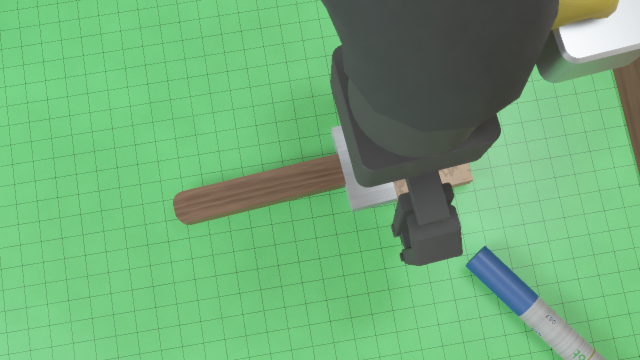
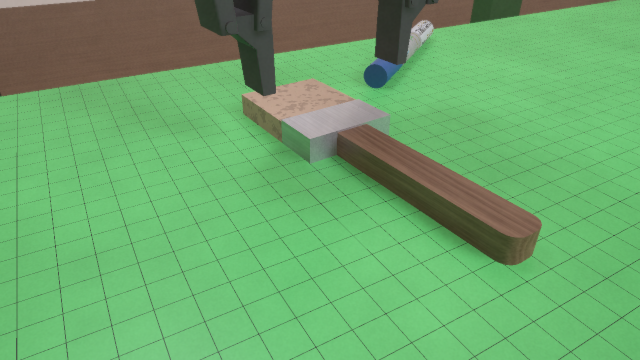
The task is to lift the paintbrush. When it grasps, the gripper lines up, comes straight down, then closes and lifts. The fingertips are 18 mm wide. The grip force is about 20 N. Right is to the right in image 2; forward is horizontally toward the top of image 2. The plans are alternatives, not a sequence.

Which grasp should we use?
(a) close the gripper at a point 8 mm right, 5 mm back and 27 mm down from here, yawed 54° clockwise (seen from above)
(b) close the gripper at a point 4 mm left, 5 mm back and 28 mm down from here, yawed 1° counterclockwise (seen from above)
(b)

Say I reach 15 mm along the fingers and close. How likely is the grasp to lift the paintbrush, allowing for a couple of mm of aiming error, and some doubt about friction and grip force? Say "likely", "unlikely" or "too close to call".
unlikely

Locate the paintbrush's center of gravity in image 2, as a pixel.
(347, 136)

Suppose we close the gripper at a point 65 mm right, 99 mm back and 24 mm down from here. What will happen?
It's held firmly, and lifts cleanly.

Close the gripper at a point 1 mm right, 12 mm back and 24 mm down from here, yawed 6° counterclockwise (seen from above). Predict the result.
It's held firmly, and lifts cleanly.

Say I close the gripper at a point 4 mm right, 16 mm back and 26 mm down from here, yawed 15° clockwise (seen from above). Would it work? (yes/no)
yes

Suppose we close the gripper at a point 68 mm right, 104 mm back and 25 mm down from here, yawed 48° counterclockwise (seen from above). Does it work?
No.
